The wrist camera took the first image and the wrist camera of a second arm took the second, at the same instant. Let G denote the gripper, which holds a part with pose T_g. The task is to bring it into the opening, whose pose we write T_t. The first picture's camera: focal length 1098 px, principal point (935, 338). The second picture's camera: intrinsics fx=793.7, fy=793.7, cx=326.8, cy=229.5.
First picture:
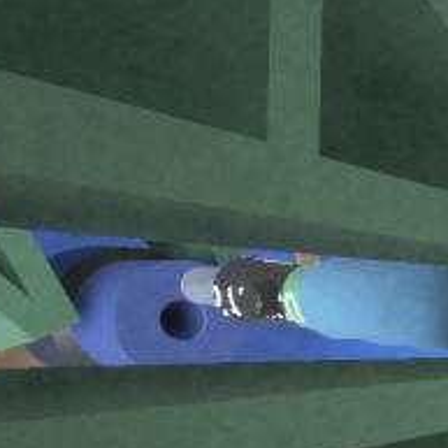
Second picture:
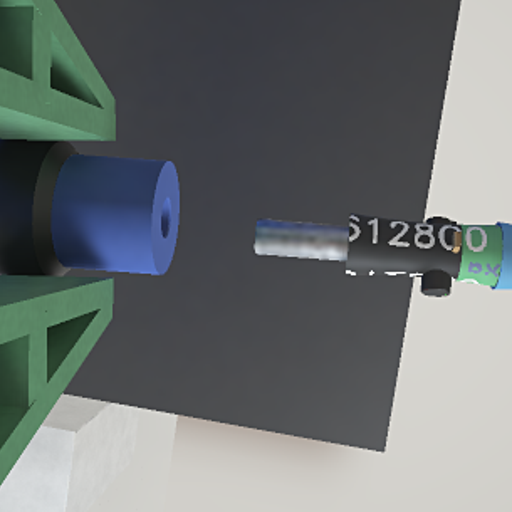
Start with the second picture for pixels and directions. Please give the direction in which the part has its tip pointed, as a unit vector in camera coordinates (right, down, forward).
[-1.00, -0.08, 0.01]
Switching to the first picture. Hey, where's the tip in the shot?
(200, 284)
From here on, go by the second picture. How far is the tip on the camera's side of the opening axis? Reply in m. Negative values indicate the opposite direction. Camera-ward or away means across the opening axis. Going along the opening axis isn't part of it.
0.0051
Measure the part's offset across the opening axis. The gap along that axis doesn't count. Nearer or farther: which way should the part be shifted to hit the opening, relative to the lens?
Farther
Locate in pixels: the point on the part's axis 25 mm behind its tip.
(482, 254)
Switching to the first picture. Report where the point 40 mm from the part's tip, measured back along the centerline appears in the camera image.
(430, 306)
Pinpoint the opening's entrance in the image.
(183, 319)
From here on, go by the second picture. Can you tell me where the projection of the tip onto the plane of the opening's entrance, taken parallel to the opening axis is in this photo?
(154, 228)
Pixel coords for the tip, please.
(256, 236)
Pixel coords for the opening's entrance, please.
(166, 217)
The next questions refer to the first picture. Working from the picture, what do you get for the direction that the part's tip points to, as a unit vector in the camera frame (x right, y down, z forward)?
[-0.84, -0.07, 0.53]
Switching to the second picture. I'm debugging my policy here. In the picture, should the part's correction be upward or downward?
Upward
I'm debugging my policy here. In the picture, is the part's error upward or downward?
Downward
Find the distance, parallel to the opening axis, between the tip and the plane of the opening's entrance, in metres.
0.0114 m
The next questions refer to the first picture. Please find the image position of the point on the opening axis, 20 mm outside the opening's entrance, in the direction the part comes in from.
(276, 327)
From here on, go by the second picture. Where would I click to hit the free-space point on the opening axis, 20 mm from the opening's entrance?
(336, 230)
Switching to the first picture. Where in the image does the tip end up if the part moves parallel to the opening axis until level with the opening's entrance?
(150, 282)
